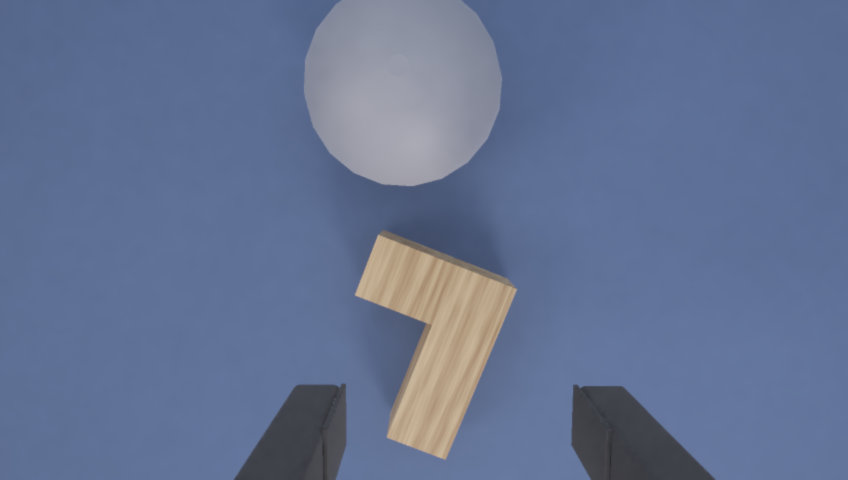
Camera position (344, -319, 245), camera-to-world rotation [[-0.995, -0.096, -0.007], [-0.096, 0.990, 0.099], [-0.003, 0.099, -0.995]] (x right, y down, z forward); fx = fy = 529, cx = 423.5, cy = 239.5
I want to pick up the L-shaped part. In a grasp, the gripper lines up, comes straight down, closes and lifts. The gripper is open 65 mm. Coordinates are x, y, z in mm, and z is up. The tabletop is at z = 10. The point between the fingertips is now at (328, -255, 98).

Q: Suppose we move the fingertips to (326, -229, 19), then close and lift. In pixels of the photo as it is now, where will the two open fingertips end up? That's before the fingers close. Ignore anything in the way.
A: (373, 396) and (520, 396)

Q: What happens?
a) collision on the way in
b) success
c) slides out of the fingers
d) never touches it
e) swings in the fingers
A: b

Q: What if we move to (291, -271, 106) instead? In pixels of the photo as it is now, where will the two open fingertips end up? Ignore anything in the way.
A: (481, 382) and (721, 383)

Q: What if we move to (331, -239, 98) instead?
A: (330, 467) and (553, 468)

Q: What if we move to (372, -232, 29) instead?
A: (261, 388) and (416, 388)
